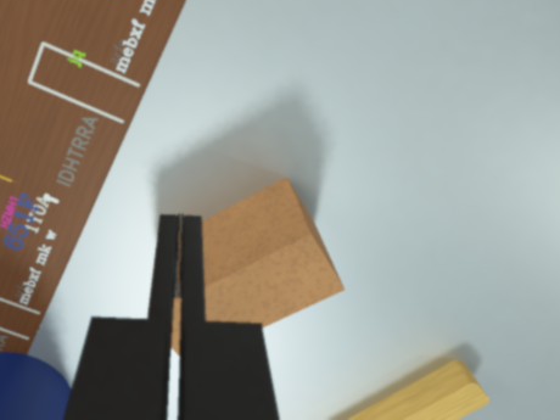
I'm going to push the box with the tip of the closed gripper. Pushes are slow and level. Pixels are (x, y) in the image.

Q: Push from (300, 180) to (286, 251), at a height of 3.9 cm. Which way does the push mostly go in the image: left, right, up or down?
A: down

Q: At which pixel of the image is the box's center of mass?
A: (238, 265)

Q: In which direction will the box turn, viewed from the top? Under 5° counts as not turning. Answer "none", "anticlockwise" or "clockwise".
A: clockwise
